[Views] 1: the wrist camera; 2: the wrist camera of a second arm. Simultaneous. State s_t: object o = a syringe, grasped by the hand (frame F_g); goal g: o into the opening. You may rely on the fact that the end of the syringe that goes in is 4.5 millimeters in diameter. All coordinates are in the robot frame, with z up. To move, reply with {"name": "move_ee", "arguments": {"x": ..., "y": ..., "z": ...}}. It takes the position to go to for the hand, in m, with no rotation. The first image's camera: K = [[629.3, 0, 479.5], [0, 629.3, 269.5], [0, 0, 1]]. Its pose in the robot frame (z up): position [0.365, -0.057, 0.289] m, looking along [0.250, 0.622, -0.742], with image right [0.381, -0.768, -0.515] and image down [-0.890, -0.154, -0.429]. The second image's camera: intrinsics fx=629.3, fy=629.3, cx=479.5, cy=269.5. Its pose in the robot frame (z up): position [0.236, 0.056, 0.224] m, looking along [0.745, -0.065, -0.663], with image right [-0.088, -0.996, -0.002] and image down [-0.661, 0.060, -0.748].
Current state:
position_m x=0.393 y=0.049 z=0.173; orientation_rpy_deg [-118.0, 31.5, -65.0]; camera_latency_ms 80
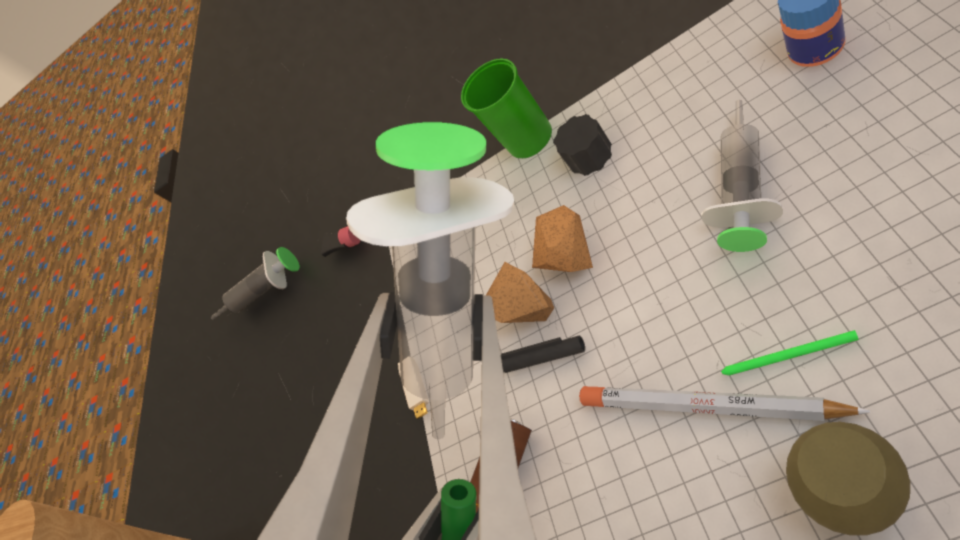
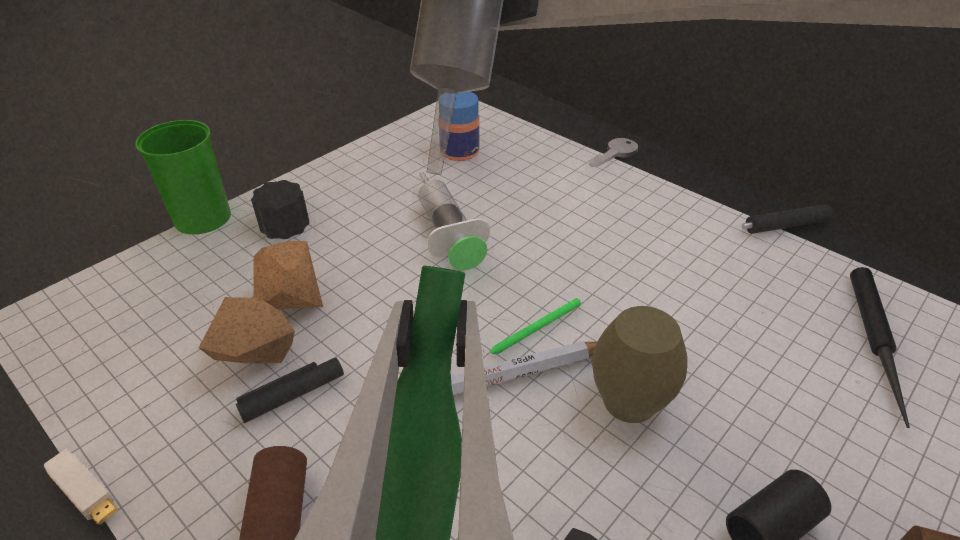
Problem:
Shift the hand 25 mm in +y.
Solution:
{"name": "move_ee", "arguments": {"x": 0.393, "y": 0.074, "z": 0.173}}
